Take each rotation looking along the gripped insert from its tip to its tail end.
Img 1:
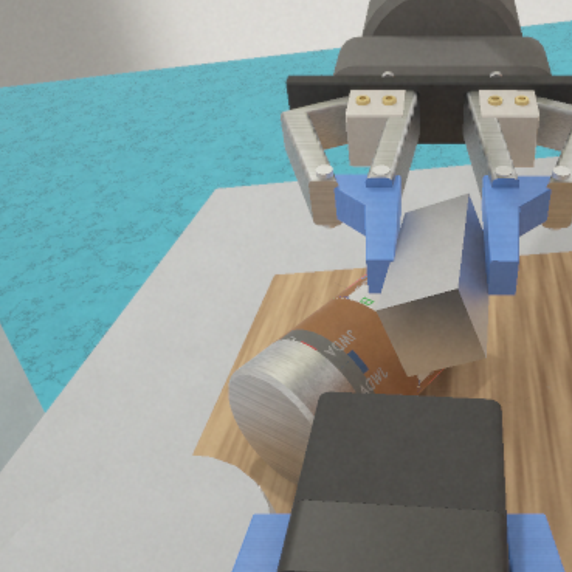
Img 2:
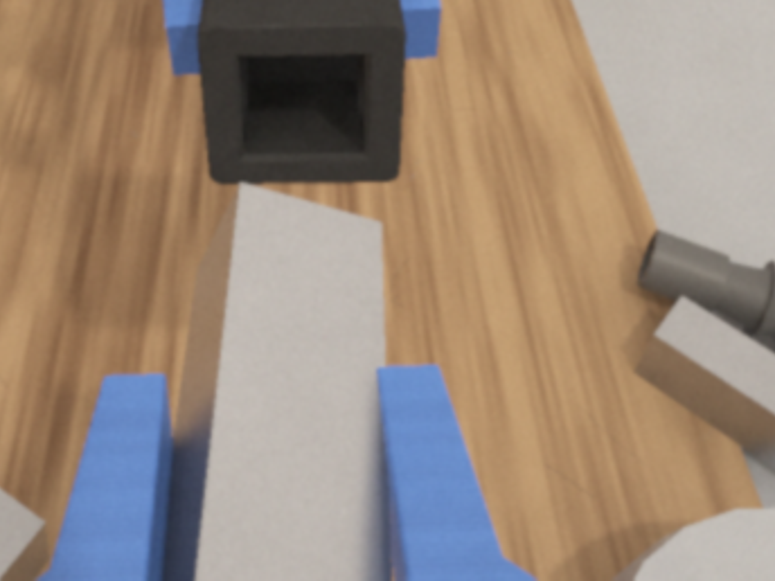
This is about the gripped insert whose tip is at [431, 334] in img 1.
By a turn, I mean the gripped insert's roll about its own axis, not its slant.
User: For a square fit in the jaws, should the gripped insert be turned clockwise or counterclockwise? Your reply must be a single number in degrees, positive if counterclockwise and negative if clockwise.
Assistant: -21
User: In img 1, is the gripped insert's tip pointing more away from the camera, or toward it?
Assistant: Toward
